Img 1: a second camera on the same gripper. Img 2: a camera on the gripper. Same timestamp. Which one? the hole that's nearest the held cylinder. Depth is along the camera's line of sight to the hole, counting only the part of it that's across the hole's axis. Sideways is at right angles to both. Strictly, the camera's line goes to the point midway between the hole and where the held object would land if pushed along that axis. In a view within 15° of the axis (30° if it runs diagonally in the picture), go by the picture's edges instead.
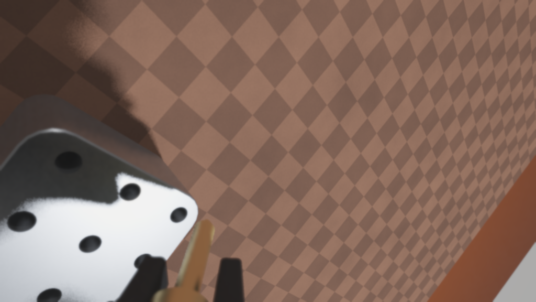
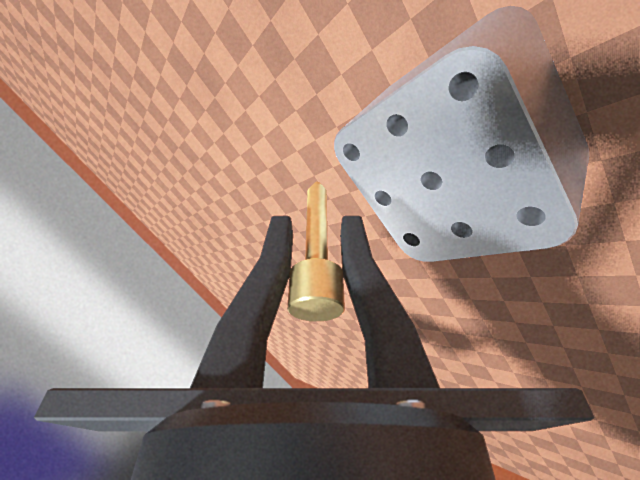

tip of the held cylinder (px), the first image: (206, 222)
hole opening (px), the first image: (178, 214)
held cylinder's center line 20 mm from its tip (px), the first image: (196, 257)
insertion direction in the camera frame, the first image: [-0.55, -0.37, 0.75]
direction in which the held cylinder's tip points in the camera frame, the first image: [0.00, -0.39, 0.92]
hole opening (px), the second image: (351, 152)
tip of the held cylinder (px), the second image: (317, 184)
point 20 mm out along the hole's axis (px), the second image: (325, 178)
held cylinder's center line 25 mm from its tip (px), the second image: (316, 232)
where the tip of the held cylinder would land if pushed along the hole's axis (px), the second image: (340, 161)
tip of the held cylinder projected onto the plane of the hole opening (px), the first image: (188, 199)
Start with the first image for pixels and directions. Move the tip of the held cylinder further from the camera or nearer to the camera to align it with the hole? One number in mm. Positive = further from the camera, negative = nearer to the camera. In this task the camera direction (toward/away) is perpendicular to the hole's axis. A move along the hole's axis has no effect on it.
+3.6
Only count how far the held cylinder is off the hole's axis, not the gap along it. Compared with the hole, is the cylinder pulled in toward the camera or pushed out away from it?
Pulled in
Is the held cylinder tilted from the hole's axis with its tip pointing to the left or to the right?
right
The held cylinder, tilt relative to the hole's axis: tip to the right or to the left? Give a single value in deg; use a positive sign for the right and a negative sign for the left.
+29
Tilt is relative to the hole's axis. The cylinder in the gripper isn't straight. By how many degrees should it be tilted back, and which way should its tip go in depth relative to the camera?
18°, tip toward the camera
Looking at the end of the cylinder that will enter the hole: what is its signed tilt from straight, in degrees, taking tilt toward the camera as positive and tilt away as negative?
-18°
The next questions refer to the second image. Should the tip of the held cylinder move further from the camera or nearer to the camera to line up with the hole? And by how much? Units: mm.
7.8 mm nearer
